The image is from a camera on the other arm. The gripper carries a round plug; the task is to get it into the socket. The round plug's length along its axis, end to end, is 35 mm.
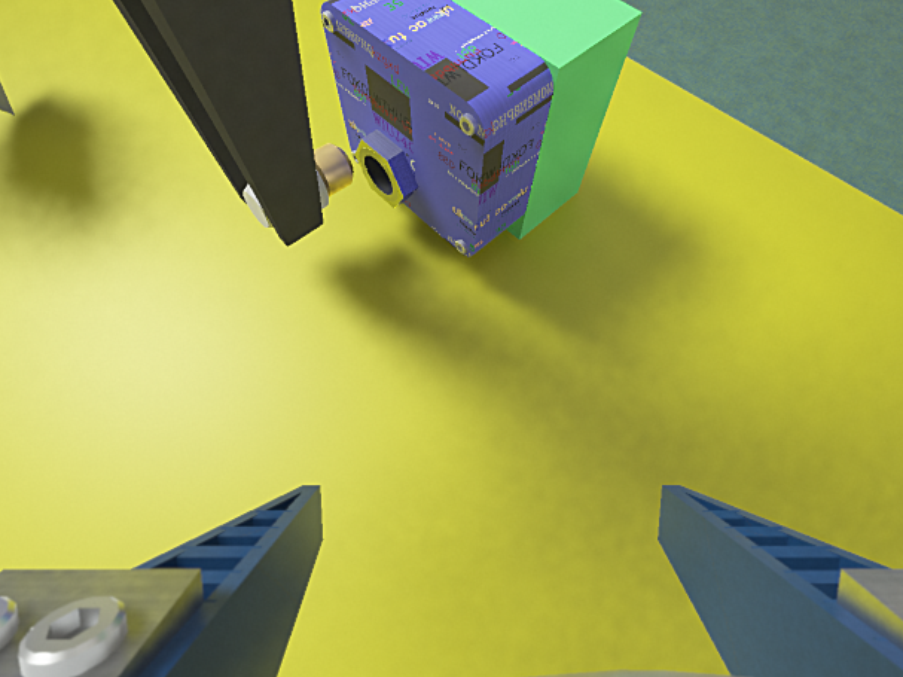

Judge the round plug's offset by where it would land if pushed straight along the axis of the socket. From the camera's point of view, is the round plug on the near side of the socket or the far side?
The far side.
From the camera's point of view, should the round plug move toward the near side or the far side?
Toward the near side.
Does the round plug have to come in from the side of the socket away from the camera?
Yes
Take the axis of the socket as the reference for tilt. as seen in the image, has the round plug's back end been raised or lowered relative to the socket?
it's been raised.
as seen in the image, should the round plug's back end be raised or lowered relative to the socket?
it should be lowered.
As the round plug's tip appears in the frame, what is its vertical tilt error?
Tip tilted down
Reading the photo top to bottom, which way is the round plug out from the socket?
Toward the top
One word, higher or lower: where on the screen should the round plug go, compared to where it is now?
lower
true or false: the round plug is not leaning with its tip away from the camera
false
